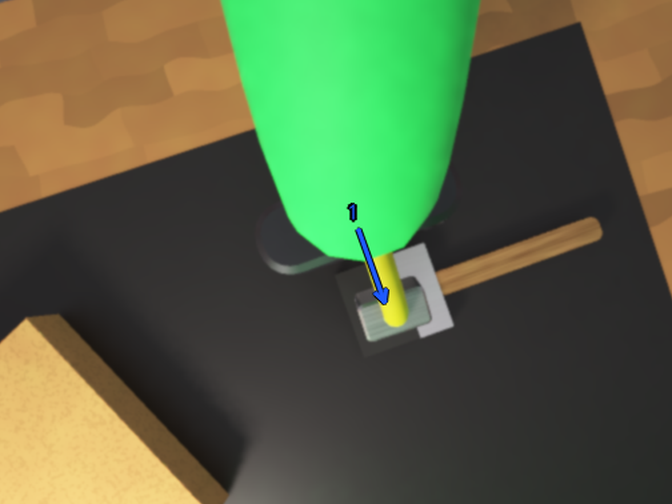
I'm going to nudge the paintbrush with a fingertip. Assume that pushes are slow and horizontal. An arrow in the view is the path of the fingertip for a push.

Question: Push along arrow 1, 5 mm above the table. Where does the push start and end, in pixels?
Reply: From (358, 230) to (384, 301)

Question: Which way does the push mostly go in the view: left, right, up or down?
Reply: down

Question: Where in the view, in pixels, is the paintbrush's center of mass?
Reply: (437, 284)

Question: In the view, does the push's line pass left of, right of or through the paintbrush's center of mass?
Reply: Left of it

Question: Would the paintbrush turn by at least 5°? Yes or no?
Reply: Yes
